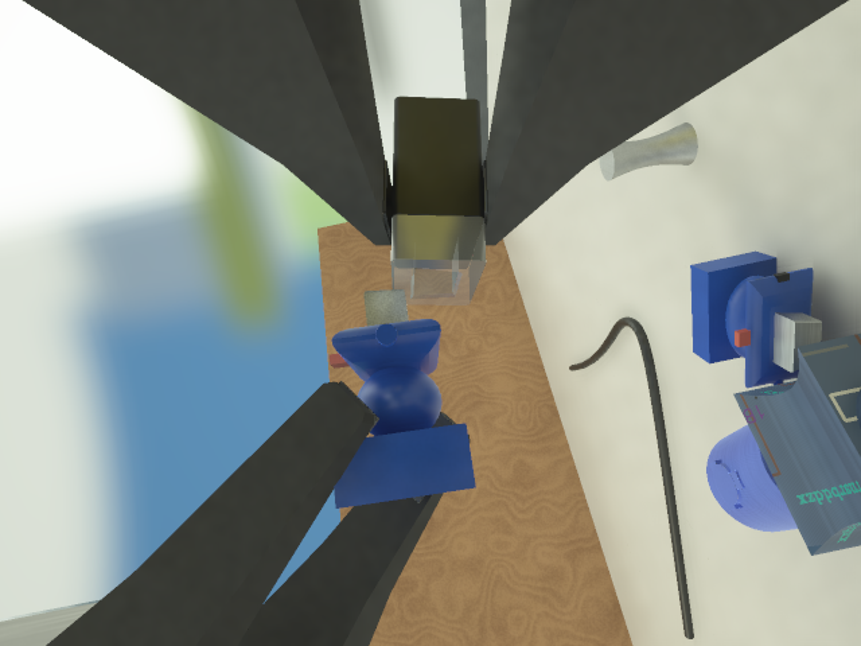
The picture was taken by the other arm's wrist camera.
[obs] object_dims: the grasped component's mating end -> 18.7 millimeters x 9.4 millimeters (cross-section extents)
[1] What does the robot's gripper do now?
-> Tilt the grasped component's tail end 8 degrees left, pivoting on its tip. Roll it 3 degrees clockwise, as seen from its tail end. Move the grasped component 0.0115 m right and 0.0085 m toward the camera. Then guide it straight in.
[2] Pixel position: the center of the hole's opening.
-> x=434, y=285
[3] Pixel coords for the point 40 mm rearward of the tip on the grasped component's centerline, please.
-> x=407, y=466
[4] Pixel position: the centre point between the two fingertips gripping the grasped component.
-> x=412, y=412
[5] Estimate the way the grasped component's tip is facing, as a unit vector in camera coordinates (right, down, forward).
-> [-0.14, -0.96, 0.26]
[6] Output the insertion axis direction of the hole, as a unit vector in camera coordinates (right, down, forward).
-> [-0.01, -0.96, 0.29]
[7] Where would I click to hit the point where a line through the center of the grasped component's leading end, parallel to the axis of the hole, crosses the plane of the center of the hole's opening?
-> x=386, y=296
